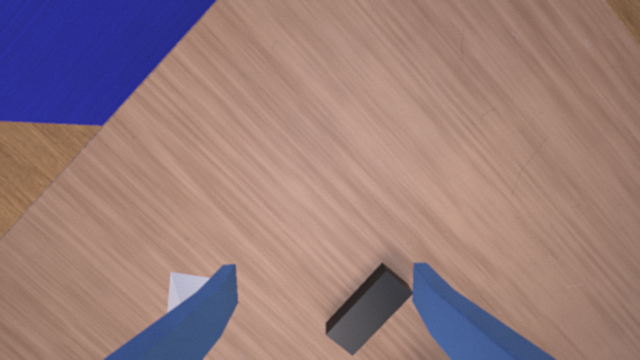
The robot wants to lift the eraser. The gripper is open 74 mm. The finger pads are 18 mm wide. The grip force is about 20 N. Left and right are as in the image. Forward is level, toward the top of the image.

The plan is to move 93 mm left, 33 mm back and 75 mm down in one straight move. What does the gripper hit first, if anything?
The table

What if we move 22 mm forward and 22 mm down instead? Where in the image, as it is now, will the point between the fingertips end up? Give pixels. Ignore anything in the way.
[324, 217]

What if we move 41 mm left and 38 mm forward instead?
[222, 195]
